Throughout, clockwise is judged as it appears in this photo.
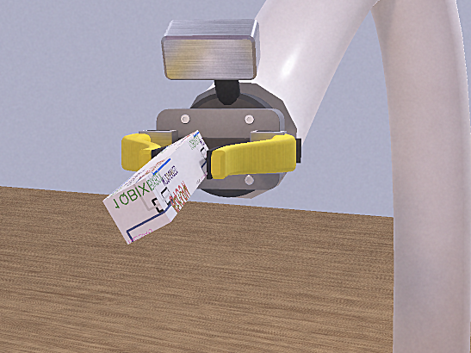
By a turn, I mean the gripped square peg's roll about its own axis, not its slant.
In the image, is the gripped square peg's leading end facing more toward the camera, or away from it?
Toward
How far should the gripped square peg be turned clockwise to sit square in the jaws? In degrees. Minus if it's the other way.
28
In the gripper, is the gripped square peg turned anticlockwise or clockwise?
Anticlockwise
